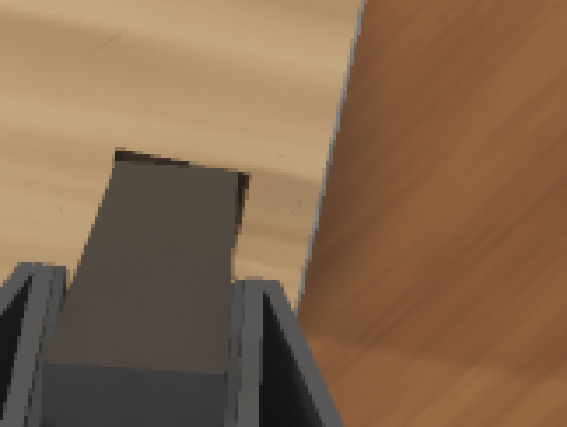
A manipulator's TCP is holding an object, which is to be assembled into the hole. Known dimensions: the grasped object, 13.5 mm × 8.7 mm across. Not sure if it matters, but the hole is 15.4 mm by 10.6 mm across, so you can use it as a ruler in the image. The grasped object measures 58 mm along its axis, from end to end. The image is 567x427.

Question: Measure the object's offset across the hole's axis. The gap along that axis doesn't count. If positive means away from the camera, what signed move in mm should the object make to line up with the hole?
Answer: +1.2 mm
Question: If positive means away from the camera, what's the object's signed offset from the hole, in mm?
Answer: -1.2 mm
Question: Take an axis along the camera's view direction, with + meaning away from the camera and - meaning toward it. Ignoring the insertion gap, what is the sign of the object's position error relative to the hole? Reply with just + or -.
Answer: -
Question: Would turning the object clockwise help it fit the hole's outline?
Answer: Yes.
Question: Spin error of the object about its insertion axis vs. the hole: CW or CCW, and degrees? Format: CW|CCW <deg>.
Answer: CCW 6.7
